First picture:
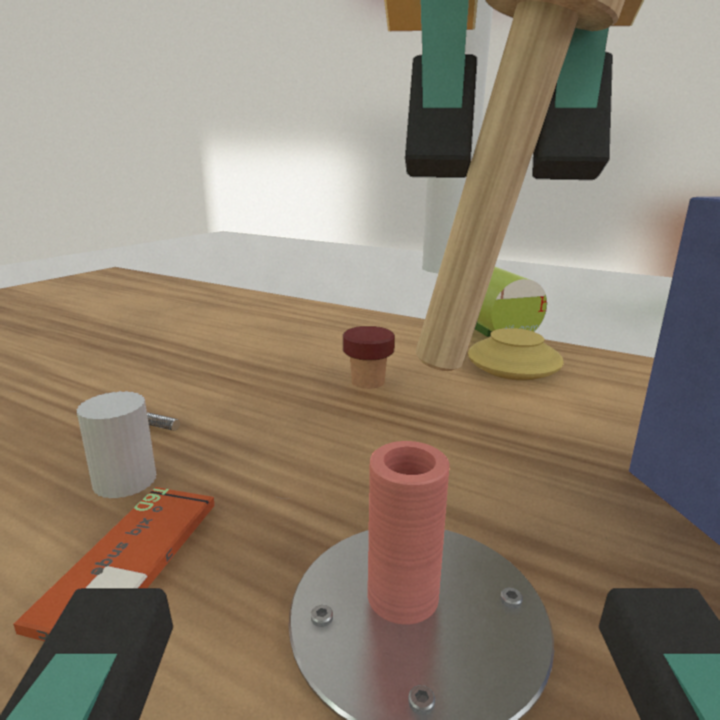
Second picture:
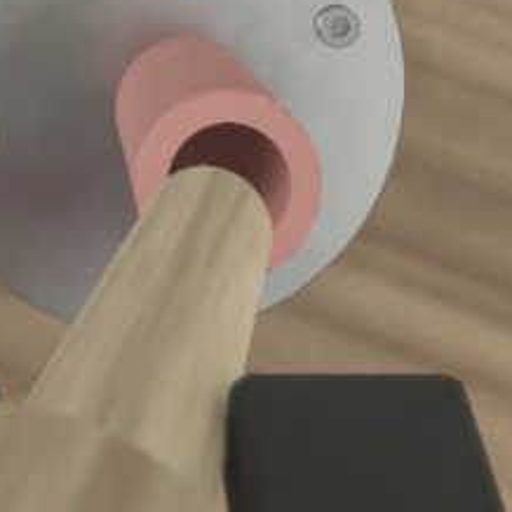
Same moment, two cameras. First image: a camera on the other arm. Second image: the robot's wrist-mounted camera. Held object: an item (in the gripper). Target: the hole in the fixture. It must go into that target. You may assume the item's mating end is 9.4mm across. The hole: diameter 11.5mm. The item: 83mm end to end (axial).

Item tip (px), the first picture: (437, 362)
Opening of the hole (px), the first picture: (409, 460)
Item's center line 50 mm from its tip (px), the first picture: (524, 84)
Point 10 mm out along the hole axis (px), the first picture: (411, 419)
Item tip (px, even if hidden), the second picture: (209, 227)
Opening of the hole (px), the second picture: (229, 185)
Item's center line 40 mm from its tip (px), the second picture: (115, 457)
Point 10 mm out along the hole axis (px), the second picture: (244, 213)
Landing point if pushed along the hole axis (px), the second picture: (178, 155)
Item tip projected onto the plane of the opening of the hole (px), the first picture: (430, 469)
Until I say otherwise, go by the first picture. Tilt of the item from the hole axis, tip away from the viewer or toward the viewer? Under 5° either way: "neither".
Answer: neither
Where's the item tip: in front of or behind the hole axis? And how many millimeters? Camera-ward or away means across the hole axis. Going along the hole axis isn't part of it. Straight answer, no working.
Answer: In front, 3 mm
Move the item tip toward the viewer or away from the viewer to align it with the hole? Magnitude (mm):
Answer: Away, 3 mm
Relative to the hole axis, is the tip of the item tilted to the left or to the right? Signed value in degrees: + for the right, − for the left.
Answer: -13
